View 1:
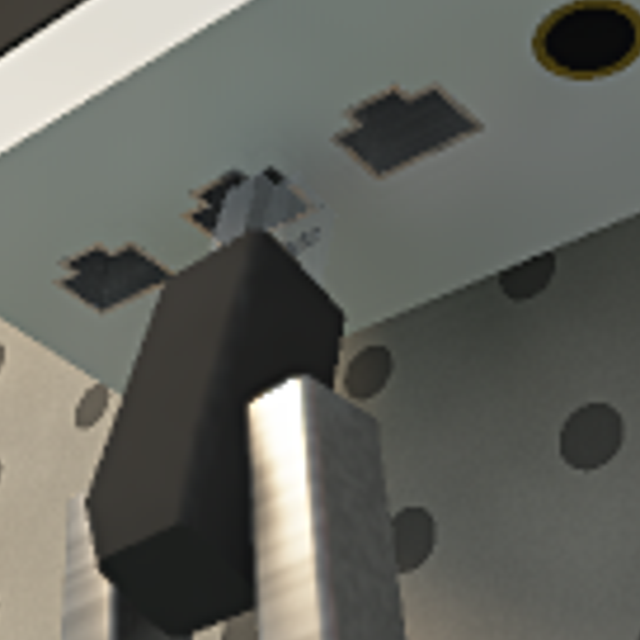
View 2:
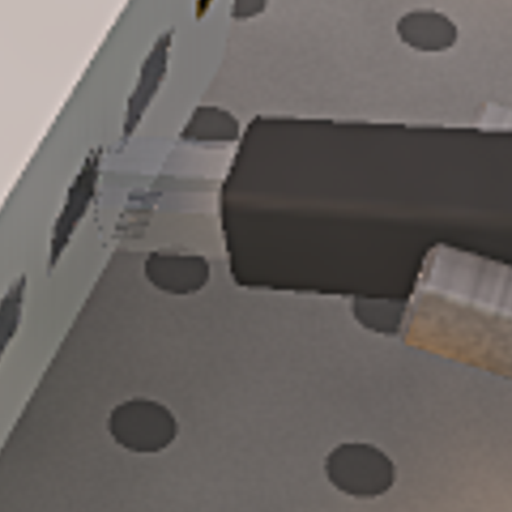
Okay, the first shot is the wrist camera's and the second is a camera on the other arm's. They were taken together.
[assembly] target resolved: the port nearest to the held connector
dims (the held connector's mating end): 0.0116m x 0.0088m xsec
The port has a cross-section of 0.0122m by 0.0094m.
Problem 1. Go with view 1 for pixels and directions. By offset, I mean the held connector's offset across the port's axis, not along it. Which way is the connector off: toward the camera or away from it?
Toward the camera, 3 mm.
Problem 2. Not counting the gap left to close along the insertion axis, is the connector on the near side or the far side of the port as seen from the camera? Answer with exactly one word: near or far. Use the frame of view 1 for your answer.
near
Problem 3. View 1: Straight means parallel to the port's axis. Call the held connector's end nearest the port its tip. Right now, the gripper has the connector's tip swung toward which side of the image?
Right
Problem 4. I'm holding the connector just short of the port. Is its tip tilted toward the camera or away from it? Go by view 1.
Away from the camera.
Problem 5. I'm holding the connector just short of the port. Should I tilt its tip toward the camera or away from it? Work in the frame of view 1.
Toward the camera.
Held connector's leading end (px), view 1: [276, 215]
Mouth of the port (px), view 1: [250, 211]
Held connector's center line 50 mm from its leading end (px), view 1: [180, 576]
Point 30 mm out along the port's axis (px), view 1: [236, 449]
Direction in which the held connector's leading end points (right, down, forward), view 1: [0.22, -0.49, 0.84]
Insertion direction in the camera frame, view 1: [0.09, -0.71, 0.69]
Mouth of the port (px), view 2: [74, 209]
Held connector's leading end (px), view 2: [113, 191]
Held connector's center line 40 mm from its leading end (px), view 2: [474, 218]
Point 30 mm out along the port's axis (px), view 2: [331, 300]
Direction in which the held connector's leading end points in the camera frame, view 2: [-0.88, -0.11, 0.47]
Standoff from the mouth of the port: 3 mm
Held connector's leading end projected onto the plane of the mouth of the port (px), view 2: [89, 183]
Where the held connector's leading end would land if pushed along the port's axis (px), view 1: [276, 195]
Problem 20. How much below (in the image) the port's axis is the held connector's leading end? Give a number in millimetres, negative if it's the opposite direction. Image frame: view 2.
-3
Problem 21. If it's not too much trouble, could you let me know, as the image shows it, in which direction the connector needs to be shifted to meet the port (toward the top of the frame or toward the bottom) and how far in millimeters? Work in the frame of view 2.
Toward the bottom of the frame, 3 mm
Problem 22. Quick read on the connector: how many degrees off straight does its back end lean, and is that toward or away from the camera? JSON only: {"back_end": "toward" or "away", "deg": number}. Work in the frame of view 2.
{"back_end": "toward", "deg": 9.3}
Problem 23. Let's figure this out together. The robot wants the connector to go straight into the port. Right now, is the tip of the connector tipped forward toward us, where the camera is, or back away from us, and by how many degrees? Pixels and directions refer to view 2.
Back away from us, 9.3 degrees.
